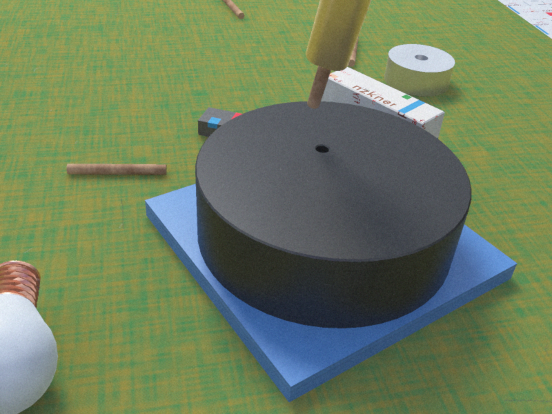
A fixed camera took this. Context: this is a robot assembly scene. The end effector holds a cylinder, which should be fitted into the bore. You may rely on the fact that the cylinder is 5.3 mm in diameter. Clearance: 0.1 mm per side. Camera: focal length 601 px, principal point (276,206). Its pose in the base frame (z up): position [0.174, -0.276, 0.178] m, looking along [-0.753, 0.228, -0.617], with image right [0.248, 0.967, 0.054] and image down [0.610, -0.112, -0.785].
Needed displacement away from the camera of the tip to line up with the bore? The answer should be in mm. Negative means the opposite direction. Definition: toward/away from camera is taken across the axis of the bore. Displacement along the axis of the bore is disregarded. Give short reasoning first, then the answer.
Tip at (313,103), bore at (322,148)
Gap along the axis ≈ 16.0 mm
Pushed straight in, it lands at (309,137)
Its miss has a component of 10.0 px farther from the camera
Scale that way ≈ 1.25 px/mm
Offset = 10.0 / 1.25 = 8.0 mm
Answer: -8.0

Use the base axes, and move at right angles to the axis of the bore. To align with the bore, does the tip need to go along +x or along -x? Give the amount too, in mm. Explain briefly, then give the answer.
Move right ≈ 5.8 mm, along [0.35, 0.93, 0.00]
Move farther from the camera ≈ -8.0 mm, along [-0.93, 0.35, 0.00]
x: 5.8 × 0.35 + -8.0 × -0.93 = 9.5 mm
Answer: +x, 9.5 mm

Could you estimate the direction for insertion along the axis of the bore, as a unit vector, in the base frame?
[0.00, 0.00, -1.00]

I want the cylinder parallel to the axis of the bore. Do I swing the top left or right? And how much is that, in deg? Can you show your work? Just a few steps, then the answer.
Tip at (313,103)
20 mm back along its center line: (324,68)
If it were straight, that would be at (318,58)
The difference has a component of 7.5 px right
At about 2.58 px/mm, that's 7.5 / 2.58 = 2.9 mm
Its top leans asin(2.9 / 20) = 8° that way, so its tip points left
Answer: Left, 8 deg

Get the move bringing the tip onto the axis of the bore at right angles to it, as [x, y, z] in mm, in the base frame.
[9.5, 2.6, 0.0]

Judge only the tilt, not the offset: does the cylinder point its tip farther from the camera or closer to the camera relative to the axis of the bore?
Farther

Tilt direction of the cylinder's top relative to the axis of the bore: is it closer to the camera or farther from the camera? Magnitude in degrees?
Closer, 19 deg

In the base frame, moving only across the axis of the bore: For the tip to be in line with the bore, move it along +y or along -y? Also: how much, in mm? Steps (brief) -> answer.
Move right ≈ 5.8 mm, along [0.35, 0.93, 0.00]
Move farther from the camera ≈ -8.0 mm, along [-0.93, 0.35, 0.00]
y: 5.8 × 0.93 + -8.0 × 0.35 = 2.6 mm
Answer: +y, 2.6 mm

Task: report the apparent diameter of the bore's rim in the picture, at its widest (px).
13 px

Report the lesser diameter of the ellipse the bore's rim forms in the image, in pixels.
7 px

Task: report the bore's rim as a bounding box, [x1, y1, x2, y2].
[315, 144, 329, 152]

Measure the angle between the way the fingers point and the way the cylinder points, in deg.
0 deg

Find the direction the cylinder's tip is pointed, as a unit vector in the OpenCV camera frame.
[-0.16, 0.53, 0.83]

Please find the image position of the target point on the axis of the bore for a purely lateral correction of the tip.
(326,114)

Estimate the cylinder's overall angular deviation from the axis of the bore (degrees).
20 deg
